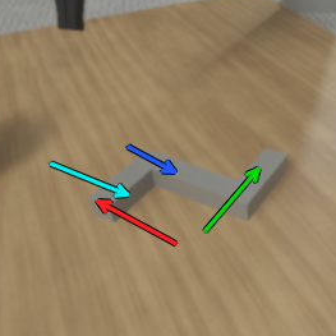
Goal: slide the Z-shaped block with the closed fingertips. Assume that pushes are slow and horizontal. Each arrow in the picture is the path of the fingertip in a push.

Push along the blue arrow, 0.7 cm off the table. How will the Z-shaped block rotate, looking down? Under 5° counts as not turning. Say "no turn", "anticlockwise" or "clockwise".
no turn
